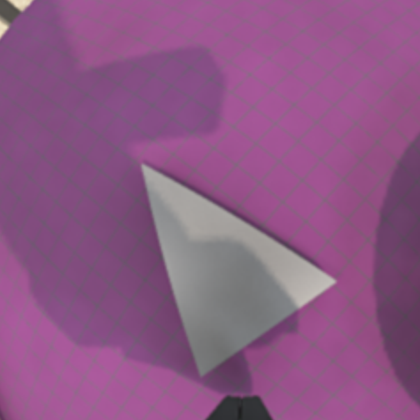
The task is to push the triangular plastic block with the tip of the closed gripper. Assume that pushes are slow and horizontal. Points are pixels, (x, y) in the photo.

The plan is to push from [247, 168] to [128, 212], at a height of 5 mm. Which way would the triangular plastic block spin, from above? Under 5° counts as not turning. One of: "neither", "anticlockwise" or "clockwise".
anticlockwise
